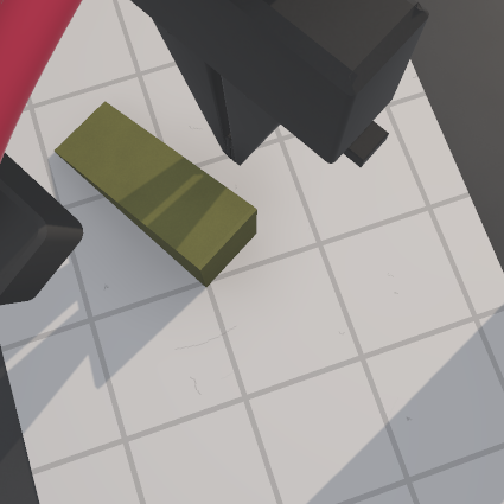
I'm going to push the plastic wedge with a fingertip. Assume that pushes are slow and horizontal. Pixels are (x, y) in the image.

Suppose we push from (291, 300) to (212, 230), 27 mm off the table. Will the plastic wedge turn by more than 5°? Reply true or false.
false
